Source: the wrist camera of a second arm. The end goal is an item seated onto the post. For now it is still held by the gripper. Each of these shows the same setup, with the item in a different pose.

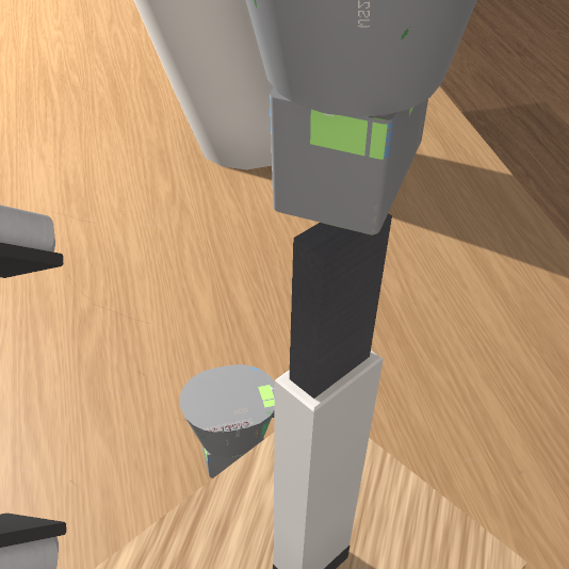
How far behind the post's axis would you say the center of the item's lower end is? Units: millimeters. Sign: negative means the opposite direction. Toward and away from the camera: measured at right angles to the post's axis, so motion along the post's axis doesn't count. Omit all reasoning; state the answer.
0
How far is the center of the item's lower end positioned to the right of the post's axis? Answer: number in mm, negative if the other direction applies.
0
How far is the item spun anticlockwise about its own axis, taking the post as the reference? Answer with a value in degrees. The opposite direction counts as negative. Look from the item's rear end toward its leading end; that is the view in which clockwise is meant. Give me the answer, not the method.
25

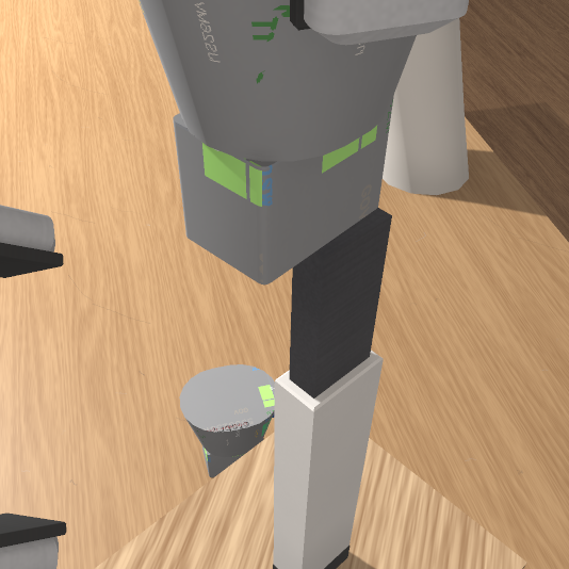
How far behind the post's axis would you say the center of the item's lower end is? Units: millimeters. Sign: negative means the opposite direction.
-12
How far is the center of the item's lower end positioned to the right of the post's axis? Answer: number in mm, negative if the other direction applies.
-11
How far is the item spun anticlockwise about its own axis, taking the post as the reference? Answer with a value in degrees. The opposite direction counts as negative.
4

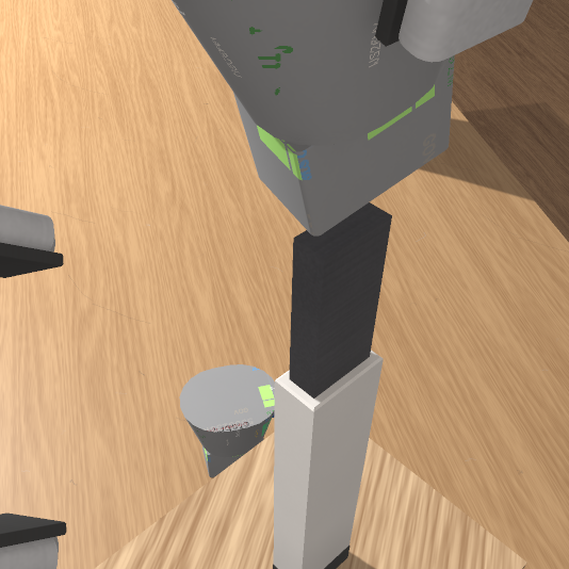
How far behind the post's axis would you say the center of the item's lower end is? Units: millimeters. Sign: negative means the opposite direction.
2
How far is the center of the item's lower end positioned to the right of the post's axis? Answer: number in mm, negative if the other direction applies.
0
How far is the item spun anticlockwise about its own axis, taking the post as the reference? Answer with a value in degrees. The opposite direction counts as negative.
-11

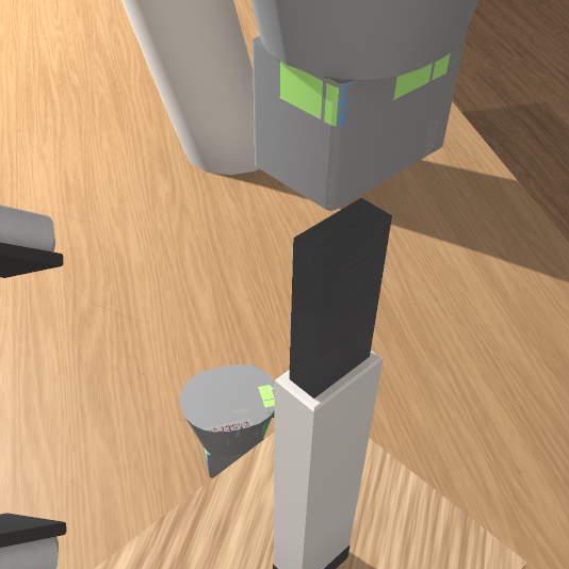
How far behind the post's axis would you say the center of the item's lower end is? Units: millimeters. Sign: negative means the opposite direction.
0
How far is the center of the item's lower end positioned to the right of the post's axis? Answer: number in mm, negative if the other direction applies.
0
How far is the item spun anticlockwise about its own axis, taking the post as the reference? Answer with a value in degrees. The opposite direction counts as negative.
0

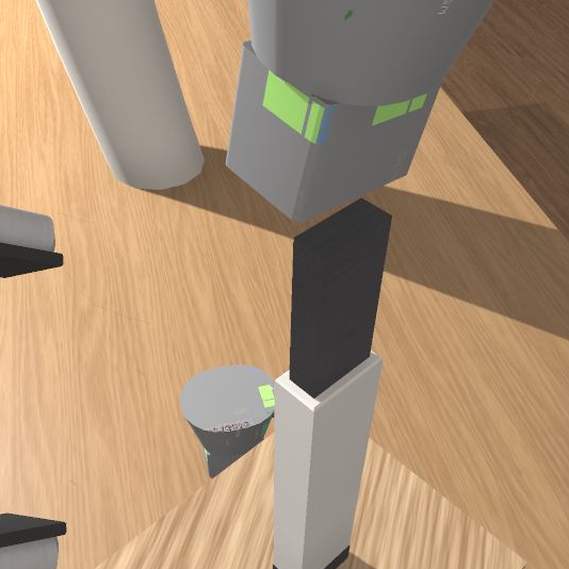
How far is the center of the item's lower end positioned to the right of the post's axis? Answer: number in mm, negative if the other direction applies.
-5
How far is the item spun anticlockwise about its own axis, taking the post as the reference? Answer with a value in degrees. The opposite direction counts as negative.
0

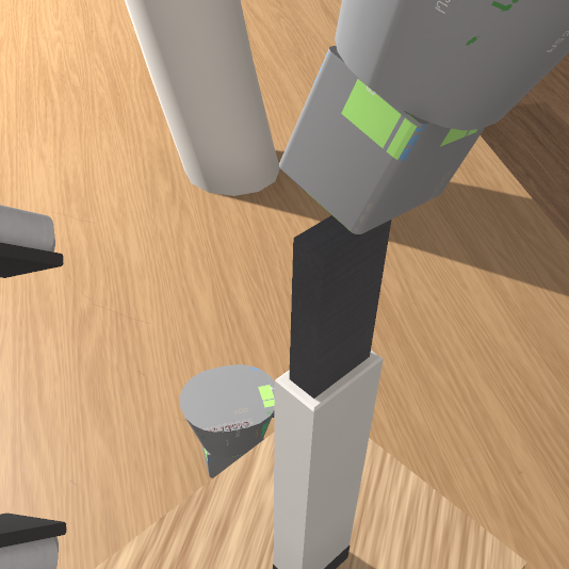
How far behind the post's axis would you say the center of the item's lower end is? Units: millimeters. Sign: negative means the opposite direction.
-1
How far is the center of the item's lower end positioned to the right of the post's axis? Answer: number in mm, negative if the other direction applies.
3
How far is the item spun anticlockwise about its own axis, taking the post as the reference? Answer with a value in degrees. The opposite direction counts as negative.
4

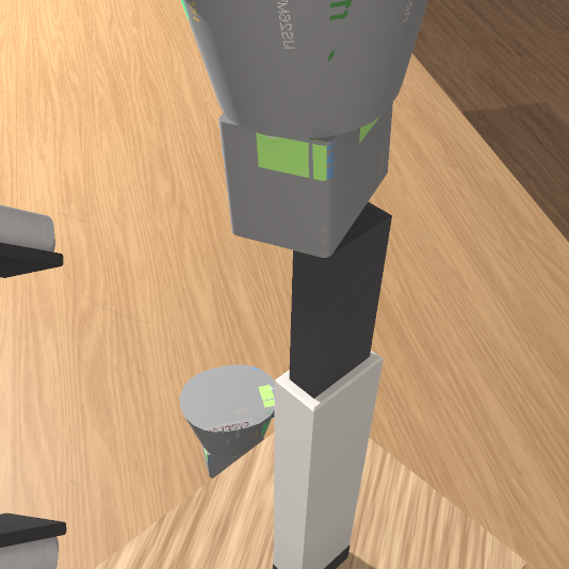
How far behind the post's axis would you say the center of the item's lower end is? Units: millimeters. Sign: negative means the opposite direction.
-2
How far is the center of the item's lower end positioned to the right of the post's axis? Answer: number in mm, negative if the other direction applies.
-6
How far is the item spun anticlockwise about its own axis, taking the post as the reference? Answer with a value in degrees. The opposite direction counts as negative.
21

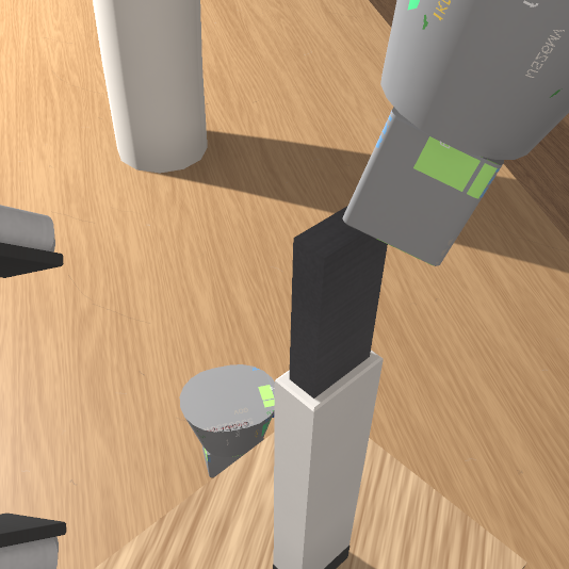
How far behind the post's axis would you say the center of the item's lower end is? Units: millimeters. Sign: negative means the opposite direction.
3
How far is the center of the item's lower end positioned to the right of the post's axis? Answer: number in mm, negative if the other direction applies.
11
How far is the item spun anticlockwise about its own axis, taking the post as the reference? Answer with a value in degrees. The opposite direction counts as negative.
27
